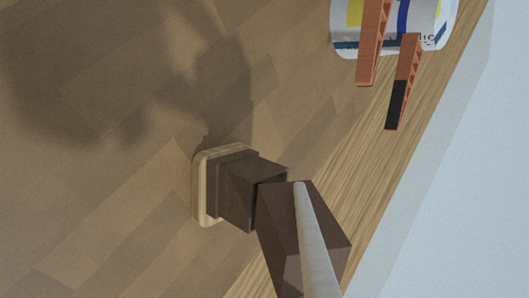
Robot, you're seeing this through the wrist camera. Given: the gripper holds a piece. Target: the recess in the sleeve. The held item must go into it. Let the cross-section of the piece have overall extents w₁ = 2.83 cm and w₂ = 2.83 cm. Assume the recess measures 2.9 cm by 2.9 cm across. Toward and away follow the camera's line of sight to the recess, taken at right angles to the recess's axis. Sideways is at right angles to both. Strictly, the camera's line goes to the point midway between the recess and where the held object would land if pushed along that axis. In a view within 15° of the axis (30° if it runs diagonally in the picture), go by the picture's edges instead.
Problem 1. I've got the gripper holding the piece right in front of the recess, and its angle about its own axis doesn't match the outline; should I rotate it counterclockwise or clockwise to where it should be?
Rotate it 5° clockwise.
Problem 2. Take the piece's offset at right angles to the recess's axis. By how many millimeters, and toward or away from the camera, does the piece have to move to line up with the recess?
7 mm away from the camera.
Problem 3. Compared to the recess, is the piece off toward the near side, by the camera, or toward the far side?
Toward the near side, 7 mm.
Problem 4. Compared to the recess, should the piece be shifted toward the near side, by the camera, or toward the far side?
Toward the far side, 7 mm.
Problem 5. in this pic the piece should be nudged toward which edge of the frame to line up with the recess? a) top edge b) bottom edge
b
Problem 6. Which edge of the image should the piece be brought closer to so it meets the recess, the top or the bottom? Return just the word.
bottom
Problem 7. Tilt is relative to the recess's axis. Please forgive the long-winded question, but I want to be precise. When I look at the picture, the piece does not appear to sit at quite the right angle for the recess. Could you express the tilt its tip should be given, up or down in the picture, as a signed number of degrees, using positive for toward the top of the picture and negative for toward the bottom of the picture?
-27°
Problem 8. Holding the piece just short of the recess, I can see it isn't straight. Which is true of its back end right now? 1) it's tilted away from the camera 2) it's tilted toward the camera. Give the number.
2
